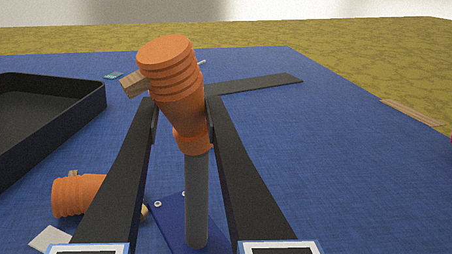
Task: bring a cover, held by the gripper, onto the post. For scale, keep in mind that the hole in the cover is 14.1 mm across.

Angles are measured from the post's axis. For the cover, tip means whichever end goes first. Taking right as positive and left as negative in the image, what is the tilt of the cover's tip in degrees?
15°
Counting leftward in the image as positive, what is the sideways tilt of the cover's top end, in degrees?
15°
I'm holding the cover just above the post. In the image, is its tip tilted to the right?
Yes
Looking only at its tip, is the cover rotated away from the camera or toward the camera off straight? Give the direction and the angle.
Away from the camera, 15°
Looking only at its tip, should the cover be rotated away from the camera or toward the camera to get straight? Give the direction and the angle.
Toward the camera, 15°
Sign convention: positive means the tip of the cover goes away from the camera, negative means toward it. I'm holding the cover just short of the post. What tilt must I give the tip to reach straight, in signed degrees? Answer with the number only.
-15
